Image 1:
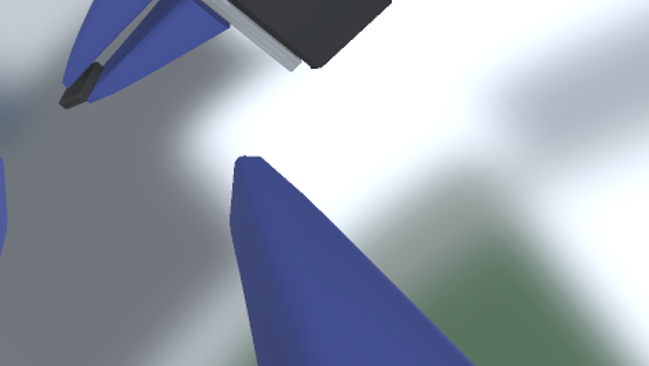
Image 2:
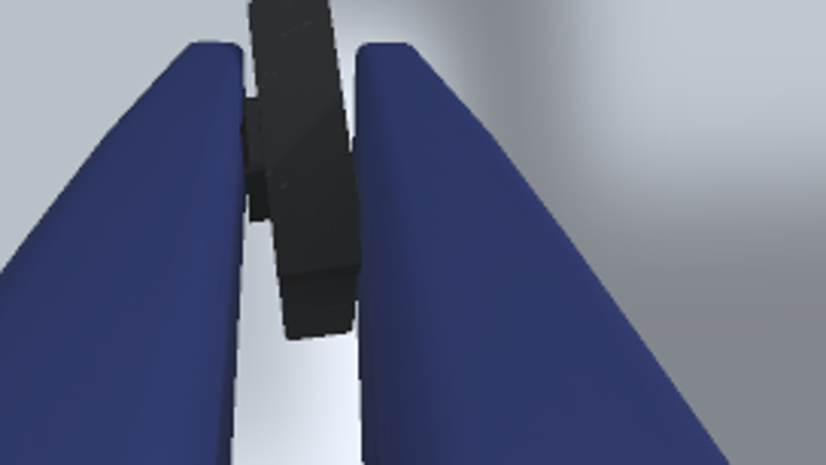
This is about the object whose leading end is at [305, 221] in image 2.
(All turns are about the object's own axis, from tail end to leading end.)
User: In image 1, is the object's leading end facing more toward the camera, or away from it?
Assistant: toward

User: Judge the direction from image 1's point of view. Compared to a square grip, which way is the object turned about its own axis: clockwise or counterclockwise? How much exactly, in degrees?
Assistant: 7° clockwise

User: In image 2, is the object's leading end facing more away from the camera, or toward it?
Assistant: away

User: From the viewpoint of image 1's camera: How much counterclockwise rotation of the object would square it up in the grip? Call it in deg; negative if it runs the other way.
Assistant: 7
